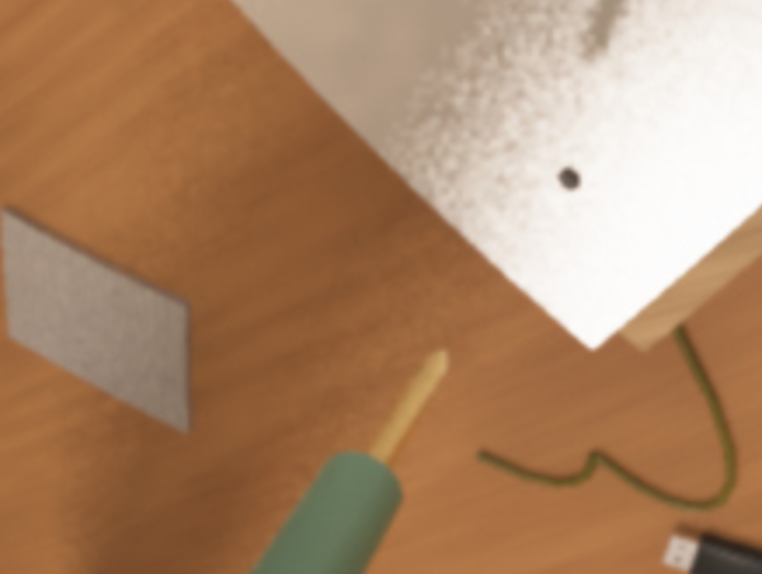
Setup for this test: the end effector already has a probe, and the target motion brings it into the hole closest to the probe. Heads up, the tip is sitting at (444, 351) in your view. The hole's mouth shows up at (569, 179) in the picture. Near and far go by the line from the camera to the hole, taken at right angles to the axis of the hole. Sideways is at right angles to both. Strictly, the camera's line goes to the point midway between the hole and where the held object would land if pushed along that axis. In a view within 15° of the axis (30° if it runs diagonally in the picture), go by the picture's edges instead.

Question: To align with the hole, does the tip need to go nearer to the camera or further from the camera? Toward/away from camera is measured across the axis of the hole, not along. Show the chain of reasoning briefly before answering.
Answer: Tip at (444, 351), hole at (569, 179)
Gap along the axis ≈ 44.4 mm
Pushed straight in, it lands at (545, 209)
Its miss has a component of 38.2 px further from the camera
Scale that way ≈ 5.05 px/mm
Offset = 38.2 / 5.05 = 7.6 mm
So: nearer
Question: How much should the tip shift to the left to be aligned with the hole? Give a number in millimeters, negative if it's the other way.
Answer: -0.4
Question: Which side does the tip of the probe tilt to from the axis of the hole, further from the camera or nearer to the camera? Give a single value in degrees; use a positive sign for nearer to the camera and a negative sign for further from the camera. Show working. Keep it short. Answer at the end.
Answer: If it were straight, the probe would be seen about 41° from end-on
It's seen about 29° from end-on
Its rear end leans 41 - 29 = 12° nearer to the camera, so its tip points further from the camera
So: -12
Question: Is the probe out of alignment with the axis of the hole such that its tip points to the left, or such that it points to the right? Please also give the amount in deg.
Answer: left, 2°
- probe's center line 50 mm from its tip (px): (326, 545)
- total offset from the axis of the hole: 7.6 mm
